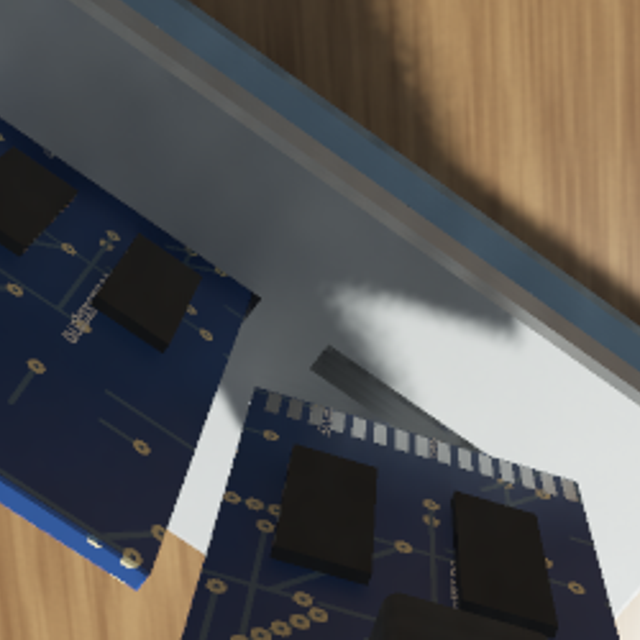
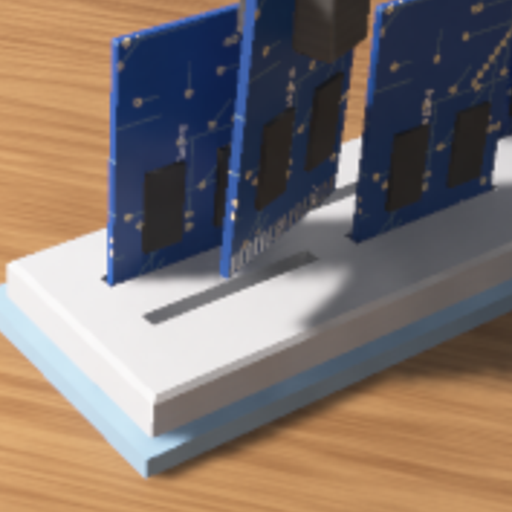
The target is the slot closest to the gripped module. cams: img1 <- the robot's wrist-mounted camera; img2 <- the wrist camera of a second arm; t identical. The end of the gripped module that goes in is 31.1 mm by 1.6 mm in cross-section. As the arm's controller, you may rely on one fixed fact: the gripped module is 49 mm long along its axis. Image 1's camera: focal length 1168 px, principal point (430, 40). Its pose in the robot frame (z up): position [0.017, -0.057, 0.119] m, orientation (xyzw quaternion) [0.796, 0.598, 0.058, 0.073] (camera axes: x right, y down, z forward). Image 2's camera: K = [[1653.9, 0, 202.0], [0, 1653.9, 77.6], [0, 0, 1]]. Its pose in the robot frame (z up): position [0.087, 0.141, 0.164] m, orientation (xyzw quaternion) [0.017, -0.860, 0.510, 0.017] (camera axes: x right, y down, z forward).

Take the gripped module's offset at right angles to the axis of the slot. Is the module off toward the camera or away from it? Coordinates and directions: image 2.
away
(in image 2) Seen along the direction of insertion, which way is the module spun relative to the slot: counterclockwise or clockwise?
It's spun counterclockwise.
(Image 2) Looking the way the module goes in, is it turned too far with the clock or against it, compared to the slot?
Against it
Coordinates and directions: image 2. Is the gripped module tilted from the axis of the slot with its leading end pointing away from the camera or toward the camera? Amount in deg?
1.1° away
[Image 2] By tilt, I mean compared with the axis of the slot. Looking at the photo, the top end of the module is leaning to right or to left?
right
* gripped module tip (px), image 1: (415, 441)
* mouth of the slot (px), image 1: (449, 447)
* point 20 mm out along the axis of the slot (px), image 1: (455, 572)
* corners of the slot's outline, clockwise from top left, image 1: (328, 344), (586, 523), (567, 546), (309, 368)
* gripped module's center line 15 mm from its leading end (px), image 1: (416, 534)
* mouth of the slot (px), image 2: (232, 286)
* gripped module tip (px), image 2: (279, 232)
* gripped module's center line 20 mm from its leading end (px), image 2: (292, 123)
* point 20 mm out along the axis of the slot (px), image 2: (239, 178)
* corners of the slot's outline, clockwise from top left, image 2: (140, 315), (306, 249), (319, 259), (153, 326)
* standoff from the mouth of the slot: 10 mm
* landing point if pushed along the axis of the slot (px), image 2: (275, 282)
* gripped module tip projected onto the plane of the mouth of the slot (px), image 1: (415, 391)
